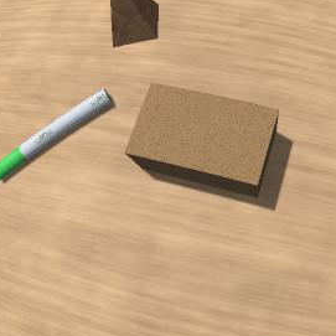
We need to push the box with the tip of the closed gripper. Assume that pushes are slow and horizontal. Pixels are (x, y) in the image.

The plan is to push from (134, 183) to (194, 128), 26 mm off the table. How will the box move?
It slides, and turns clockwise by about 25° (seen from above).
